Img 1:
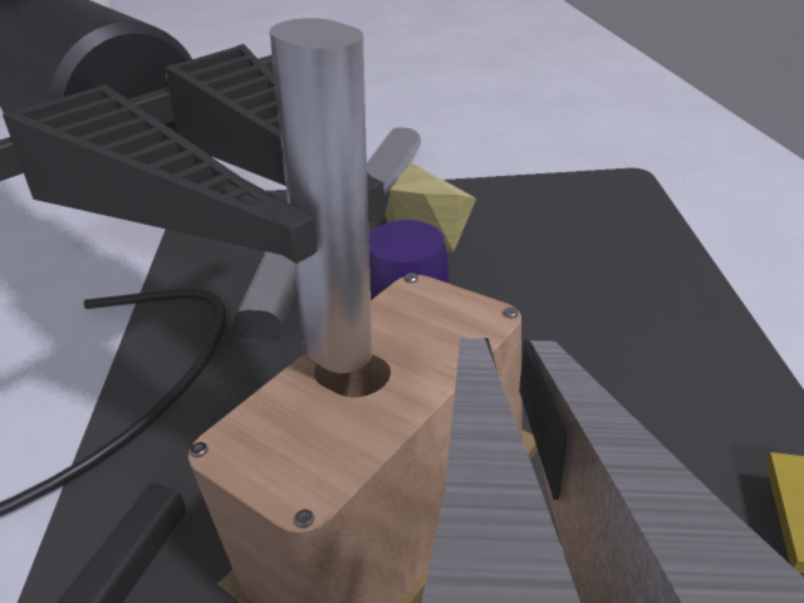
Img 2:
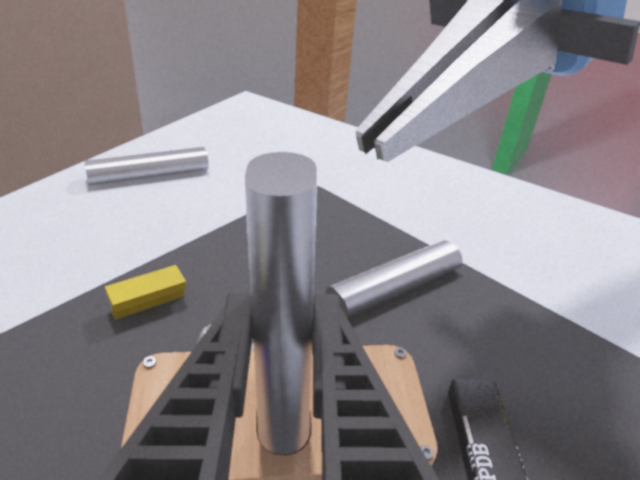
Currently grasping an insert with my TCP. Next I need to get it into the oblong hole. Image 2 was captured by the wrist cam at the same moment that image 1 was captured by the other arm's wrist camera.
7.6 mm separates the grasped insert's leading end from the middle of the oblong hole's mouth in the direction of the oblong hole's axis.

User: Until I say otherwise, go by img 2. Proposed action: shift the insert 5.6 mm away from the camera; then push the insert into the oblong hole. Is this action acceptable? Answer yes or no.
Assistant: No. Swing the insert's tail end 2° right and 7° towards the camera, pivoting on its tip. Turn it 5° counterclockwise, as seen from its tail end. Then make that move, and slide it straight in.
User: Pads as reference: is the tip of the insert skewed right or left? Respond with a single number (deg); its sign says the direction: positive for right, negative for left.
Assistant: 0
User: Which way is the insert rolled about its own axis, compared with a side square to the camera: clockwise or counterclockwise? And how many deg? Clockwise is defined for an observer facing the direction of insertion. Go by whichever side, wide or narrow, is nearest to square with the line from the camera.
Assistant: 3° clockwise
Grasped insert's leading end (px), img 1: (337, 349)
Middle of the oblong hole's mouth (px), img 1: (352, 371)
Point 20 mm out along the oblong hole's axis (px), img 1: (343, 326)
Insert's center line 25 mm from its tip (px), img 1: (333, 291)
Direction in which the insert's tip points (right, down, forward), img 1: [-0.01, 0.78, 0.62]
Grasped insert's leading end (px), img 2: (284, 423)
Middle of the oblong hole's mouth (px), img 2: (283, 421)
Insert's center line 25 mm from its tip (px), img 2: (283, 379)
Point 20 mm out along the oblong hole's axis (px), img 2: (285, 392)
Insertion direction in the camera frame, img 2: [-0.06, 0.76, 0.65]
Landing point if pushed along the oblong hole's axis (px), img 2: (283, 434)
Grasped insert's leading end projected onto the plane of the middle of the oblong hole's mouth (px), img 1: (341, 365)
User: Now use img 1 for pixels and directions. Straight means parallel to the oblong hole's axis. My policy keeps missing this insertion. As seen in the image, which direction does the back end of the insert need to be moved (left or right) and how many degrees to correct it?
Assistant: Left, 6 degrees
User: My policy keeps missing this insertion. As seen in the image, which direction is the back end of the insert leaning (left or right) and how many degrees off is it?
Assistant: Right, 6 degrees
